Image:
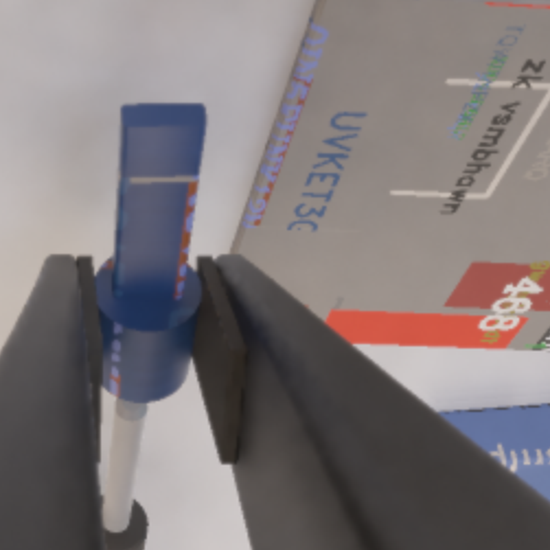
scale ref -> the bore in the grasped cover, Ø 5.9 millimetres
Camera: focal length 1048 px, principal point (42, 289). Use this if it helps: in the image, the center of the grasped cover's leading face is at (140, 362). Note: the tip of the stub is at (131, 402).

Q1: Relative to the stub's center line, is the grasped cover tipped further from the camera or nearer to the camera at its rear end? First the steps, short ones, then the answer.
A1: If it were straight, the grasped cover would be seen about 33° from end-on
It's seen about 34° from end-on
Its rear end leans 34 - 33 = 1° further from the camera, so its leading end points nearer to the camera
Answer: Further

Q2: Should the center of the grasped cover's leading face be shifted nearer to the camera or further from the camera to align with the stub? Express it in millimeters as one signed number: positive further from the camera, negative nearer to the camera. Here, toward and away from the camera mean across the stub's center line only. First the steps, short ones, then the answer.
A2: Leading end at (140, 362), stub at (131, 402)
Gap along the axis ≈ 22.4 mm
Pushed straight on, it lands at (129, 436)
Its miss has a component of 33.4 px nearer to the camera
Scale that way ≈ 5.35 px/mm
Offset = 33.4 / 5.35 = 6.2 mm
Answer: 6.2
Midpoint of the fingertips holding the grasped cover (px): (142, 304)
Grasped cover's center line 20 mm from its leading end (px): (148, 275)
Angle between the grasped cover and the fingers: 63 degrees
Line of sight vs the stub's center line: 30 degrees
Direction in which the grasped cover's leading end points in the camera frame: [0.02, 0.61, 0.79]
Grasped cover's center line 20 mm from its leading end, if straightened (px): (151, 279)
